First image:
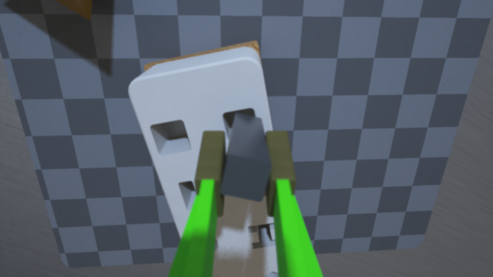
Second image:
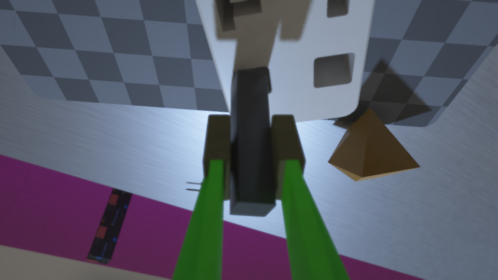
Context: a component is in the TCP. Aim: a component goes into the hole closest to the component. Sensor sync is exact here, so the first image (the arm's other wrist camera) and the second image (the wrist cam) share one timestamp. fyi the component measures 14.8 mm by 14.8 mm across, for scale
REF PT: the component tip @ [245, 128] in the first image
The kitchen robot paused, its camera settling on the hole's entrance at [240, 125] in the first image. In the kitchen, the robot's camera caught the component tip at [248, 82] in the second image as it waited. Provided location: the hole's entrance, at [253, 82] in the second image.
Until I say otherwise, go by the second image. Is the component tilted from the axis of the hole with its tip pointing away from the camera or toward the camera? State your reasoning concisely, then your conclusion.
If it were straight, the component would be seen about 41° from end-on
It's seen about 48° from end-on
Its tail end leans 48 - 41 = 7° away from the camera, so its tip points toward the camera
Answer: Toward
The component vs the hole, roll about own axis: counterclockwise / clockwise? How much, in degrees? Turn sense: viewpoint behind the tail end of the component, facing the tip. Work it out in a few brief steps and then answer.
Across its tip, its midline runs from [233, 80] to [262, 84]
Matched to the hole, that would run from [233, 84] to [263, 80]
So it's rolled about 24° clockwise
Answer: 24° clockwise
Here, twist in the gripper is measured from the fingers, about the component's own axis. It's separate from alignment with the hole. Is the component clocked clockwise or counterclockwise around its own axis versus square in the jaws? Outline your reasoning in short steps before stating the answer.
Across its tip, its midline runs from [233, 80] to [262, 84]
Square in the fingers, that would run from [233, 82] to [263, 82]
So it's rolled about 13° clockwise
Answer: Clockwise
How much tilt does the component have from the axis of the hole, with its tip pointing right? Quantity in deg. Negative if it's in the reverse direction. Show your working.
Tip at [248, 82]
50 mm back along its center line: [251, 176]
If it were straight, that would be at [252, 168]
The difference has a component of 2.0 px left
At about 2.55 px/mm, that's 2.0 / 2.55 = 0.8 mm
Its tail end leans asin(0.8 / 50) = 1° that way, so its tip points right
Answer: 1
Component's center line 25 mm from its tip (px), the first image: [245, 142]
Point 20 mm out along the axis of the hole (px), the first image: [240, 141]
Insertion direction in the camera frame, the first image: [0.00, -0.41, 0.91]
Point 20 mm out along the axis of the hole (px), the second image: [255, 111]
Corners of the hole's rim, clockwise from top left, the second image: [233, 71], [268, 66], [272, 92], [239, 97]
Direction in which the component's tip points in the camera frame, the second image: [-0.02, -0.85, 0.53]
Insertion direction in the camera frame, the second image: [-0.03, -0.77, 0.63]
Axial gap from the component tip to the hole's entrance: 1.2 mm
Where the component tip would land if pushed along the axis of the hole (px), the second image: [248, 80]
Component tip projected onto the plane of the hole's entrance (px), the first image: [245, 127]
